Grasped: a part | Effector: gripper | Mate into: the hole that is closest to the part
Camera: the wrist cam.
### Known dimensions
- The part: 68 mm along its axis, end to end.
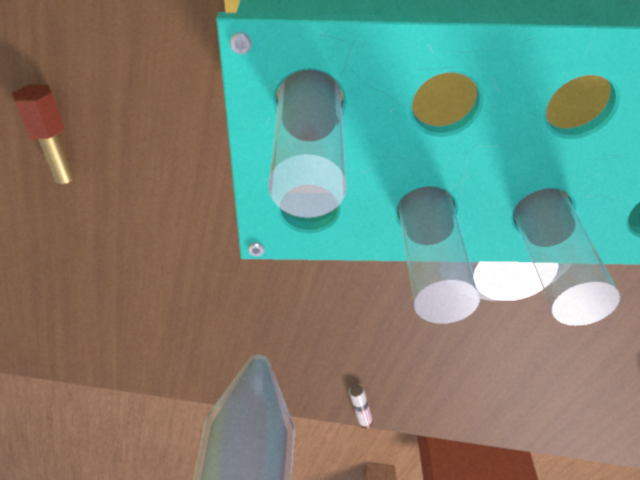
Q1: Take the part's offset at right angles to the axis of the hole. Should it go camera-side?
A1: No.
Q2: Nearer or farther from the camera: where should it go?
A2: farther
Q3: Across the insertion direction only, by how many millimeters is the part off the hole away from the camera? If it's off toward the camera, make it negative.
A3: -12 mm
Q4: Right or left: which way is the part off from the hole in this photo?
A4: It's off to the left.
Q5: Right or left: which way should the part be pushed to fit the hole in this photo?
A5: It should be pushed to the right.
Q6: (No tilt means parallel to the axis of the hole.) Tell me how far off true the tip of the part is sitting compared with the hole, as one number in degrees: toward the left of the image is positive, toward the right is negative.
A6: -1.9°
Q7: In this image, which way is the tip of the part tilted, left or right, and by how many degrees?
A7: Right, 1.9 degrees
